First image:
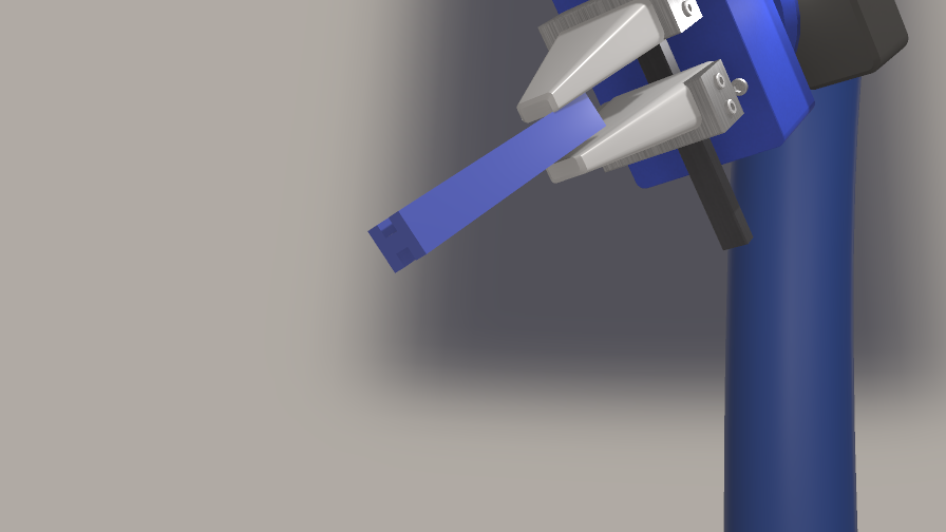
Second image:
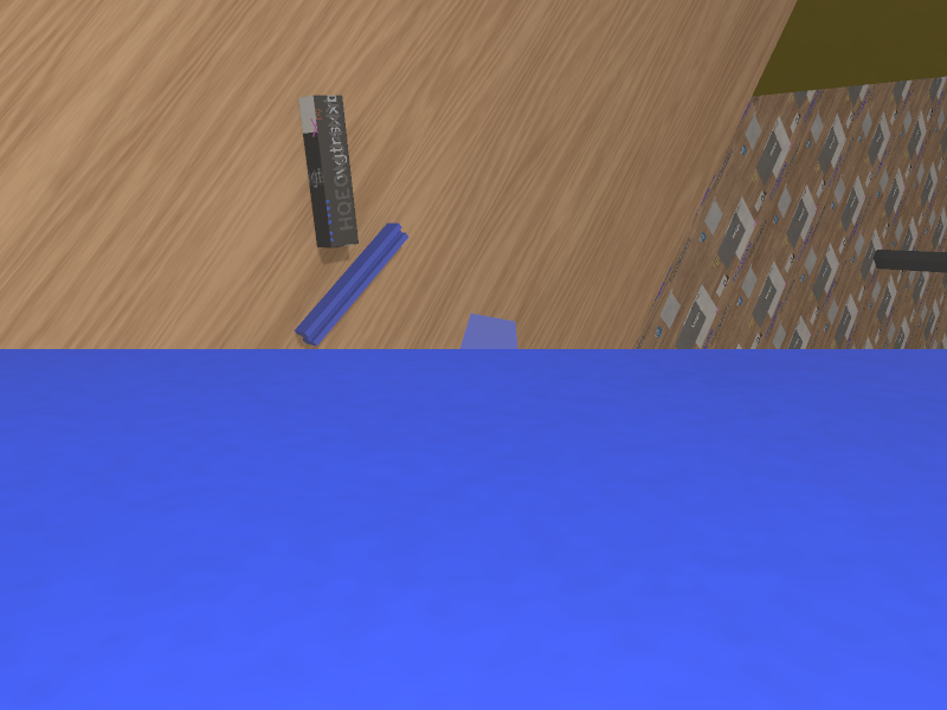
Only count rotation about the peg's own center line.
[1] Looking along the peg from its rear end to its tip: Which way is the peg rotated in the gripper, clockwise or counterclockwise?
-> clockwise

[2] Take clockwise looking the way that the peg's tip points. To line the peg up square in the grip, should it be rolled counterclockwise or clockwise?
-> counterclockwise

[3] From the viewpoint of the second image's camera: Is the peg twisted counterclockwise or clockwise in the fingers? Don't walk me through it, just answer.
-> clockwise
